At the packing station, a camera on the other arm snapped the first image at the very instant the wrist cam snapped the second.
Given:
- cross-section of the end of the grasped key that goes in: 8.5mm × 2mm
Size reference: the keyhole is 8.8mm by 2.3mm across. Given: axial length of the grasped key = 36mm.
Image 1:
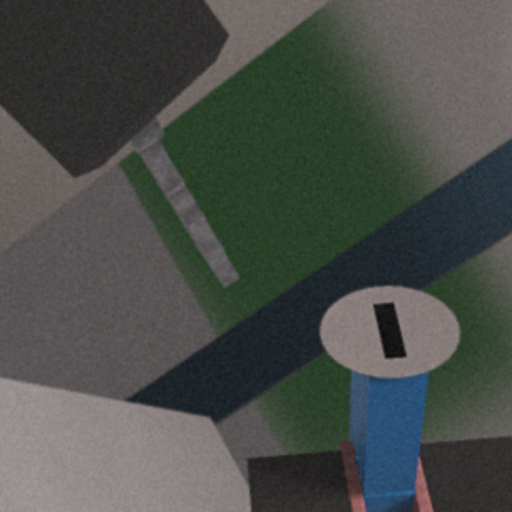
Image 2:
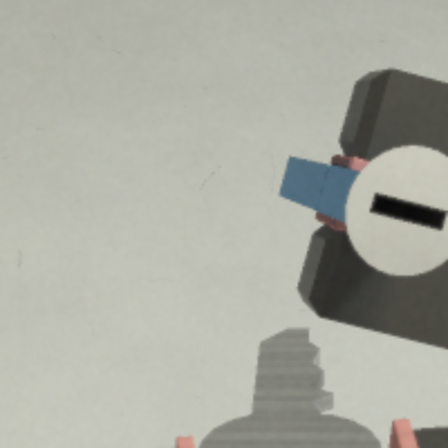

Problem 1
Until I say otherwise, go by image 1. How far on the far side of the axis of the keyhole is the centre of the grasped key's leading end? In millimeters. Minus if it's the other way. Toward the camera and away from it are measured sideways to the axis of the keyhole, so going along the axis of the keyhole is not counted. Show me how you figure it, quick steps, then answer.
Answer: Image 1: leading end at [228, 278], keyhole at [389, 330]
Image 2: leading end at [298, 335], keyhole at [408, 211]
Let g be the gap along the axis, d the offset away from image 1's camera, and s the offset to the right in image 1
s ≈ -17.0 mm
In image 1 it looks 4.8 mm out along the axis: 0.76 g + 0.65 d + 0.07 s = 4.8
In image 2 it looks -7.3 mm out along the axis: 0.27 g - 0.96 d + 0.05 s = -7.3
Solving: g = 1.7 mm, d = 7.2 mm
Answer: 7.2

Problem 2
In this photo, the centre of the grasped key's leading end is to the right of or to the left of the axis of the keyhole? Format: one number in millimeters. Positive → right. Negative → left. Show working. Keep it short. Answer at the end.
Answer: Leading end at [228, 278], keyhole at [389, 330]
Gap along the axis ≈ 1.8 mm
Pushed straight in, it lands at [230, 291]
Its miss has a component of 158.6 px left
Scale that way ≈ 9.31 px/mm
Offset = 158.6 / 9.31 = 17.0 mm
Answer: -17.0

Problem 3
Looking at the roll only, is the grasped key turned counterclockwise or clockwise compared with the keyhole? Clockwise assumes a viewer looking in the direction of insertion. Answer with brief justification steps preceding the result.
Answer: Across its leading end, its midline runs from [221, 283] to [236, 273]
Matched to the keyhole, that would run from [220, 281] to [236, 274]
So it's rolled about 18° counterclockwise
Answer: Counterclockwise

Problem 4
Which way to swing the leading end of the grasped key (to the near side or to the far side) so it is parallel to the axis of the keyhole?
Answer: Far side

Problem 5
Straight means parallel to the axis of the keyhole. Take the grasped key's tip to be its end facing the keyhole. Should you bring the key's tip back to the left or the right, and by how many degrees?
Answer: The left, 23°

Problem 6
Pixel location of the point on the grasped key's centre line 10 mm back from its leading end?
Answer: [183, 203]

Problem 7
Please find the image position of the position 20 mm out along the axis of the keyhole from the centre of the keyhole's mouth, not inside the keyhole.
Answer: [400, 157]

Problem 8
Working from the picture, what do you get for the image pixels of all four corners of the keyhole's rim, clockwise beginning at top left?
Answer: [372, 304], [393, 302], [407, 357], [384, 359]

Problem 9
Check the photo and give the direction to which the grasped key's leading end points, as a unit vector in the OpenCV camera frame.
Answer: [0.45, 0.64, 0.63]

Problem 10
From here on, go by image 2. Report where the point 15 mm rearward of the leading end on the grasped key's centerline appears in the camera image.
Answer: [293, 408]

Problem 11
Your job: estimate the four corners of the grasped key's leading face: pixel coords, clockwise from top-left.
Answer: [287, 328], [309, 328], [309, 342], [287, 342]

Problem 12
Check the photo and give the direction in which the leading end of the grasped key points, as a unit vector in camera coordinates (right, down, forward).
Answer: [0.14, -0.61, 0.78]

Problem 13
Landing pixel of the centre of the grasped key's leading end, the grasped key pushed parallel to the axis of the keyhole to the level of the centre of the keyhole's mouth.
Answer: [295, 332]

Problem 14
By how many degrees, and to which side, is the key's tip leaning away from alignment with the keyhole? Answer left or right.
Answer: 11 degrees, right

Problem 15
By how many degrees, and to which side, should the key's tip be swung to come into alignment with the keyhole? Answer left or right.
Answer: 11 degrees, left

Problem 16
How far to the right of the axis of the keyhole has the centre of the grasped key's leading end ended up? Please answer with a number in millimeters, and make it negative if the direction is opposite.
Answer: -12.4

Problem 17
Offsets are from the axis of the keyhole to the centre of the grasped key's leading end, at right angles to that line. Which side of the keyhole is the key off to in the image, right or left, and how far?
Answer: Left, 12.4 mm
